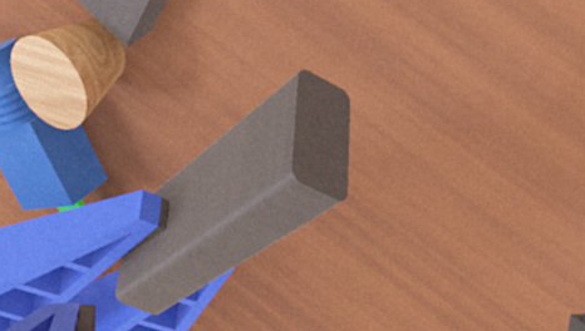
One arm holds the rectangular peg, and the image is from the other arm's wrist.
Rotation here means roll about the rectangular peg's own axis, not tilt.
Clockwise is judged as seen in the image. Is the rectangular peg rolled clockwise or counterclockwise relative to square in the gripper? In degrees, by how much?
Clockwise, 4°
